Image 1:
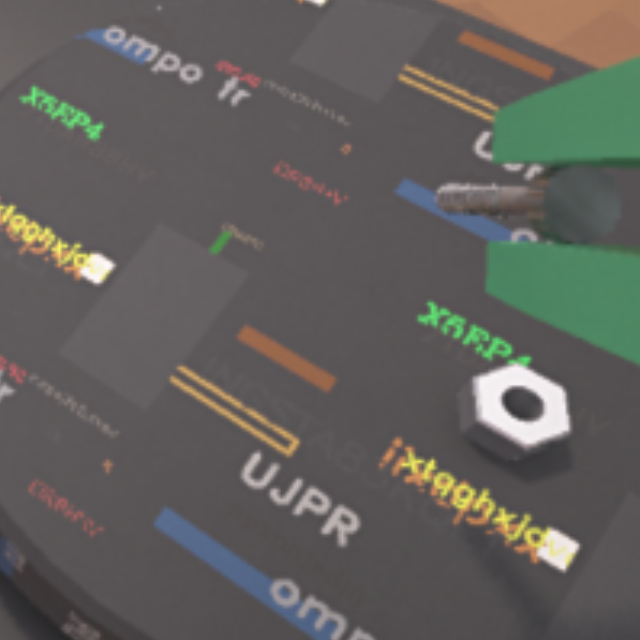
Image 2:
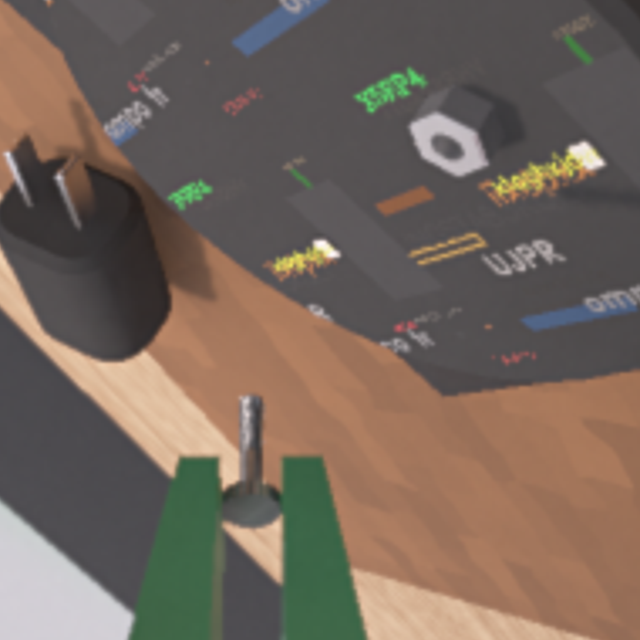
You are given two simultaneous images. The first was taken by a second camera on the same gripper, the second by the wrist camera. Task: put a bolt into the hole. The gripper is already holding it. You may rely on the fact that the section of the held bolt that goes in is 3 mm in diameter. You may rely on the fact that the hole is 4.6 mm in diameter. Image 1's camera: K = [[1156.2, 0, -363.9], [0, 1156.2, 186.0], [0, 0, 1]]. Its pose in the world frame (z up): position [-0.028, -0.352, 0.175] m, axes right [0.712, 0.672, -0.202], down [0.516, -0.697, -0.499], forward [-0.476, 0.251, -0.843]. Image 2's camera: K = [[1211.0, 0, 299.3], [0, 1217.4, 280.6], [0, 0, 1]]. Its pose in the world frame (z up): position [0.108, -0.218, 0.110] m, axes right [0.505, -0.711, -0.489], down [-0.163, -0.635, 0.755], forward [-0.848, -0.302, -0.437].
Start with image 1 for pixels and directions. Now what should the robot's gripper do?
Swing the bolt's rear end 10.5° left and 31.4° up in the image, pivoting on its leading end. Shift the bolt 16 mm right and 11 mm down in the image. Then guide it straight in.
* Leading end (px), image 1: (449,199)
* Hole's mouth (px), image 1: (523,403)
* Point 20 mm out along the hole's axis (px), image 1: (608,338)
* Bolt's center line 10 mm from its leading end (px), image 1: (526,202)
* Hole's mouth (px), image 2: (447,147)
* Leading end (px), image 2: (251,401)
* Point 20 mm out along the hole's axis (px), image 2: (371,271)
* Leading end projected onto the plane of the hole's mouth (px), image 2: (377,201)
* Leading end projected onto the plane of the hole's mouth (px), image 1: (344,331)
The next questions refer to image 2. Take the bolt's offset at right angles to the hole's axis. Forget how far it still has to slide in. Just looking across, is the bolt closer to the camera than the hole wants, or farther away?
farther away
